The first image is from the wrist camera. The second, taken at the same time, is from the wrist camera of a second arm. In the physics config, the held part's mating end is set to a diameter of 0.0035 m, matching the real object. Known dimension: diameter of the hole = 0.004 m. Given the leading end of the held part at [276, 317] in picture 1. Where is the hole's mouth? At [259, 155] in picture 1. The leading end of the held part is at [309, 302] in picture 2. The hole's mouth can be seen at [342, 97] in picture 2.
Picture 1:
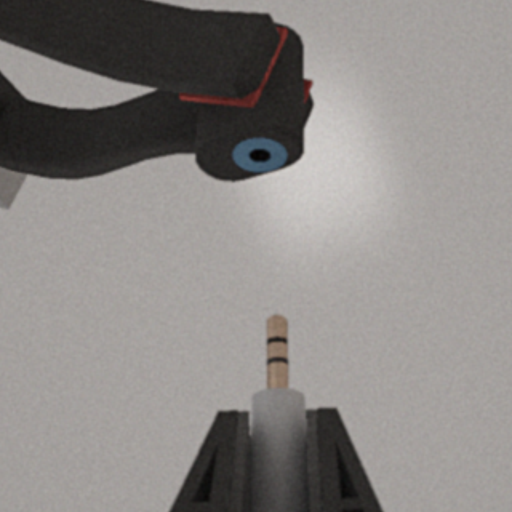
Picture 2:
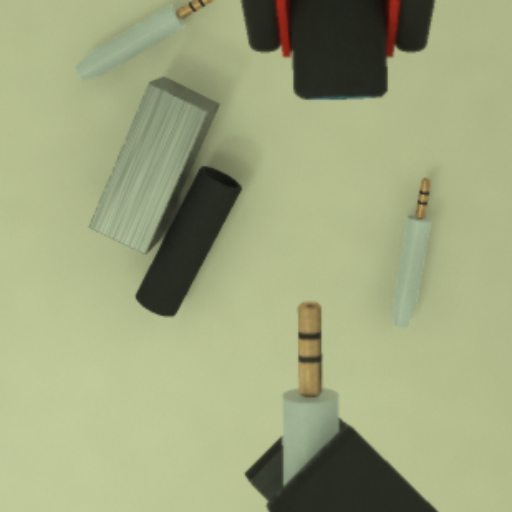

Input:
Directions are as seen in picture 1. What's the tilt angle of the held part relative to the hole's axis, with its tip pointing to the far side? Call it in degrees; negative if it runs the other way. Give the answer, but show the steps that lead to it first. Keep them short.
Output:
If it were straight, the held part would be seen about 62° from end-on
It's seen about 63° from end-on
Its tail end leans 63 - 62 = 1° to the far side, so its tip points to the near side
So: -1
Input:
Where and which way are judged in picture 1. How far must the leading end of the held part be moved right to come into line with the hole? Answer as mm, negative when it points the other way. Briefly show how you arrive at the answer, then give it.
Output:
Tip at [276, 317], hole at [259, 155]
Gap along the axis ≈ 29.6 mm
Pushed straight in, it lands at [277, 173]
Its miss has a component of 18.1 px right
Scale that way ≈ 5.6 px/mm
Offset = 18.1 / 5.6 = 3.2 mm
So: -3.2
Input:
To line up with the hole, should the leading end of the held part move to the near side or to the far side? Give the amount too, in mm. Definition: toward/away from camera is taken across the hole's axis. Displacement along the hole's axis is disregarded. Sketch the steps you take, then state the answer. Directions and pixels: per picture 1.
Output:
Picture 1: tip at [276, 317], hole at [259, 155]
Picture 2: tip at [309, 302], hole at [342, 97]
Let g be the gap along the axis, d the offset away from picture 1's camera, and s the offset to the right in picture 1
s ≈ 3.2 mm
In picture 1 it looks 26.4 mm out along the axis: 0.78 g + 0.62 d - 0.01 s = 26.4
In picture 2 it looks -6.0 mm across the axis (right is positive): -0.93 d - 0.37 s = -6.0
Solving: g = 29.8 mm, d = 5.2 mm
So: 5.2 mm to the near side
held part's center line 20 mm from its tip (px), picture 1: [278, 435]
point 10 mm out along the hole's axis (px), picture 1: [259, 201]
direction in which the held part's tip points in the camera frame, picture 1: [-0.02, -0.86, 0.51]
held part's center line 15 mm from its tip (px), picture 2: [310, 401]
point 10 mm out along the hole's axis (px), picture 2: [345, 168]
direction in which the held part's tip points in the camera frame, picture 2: [-0.01, -0.99, -0.14]
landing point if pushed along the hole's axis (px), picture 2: [301, 99]
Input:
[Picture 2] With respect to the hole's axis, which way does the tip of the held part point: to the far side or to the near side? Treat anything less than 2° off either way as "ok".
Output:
ok
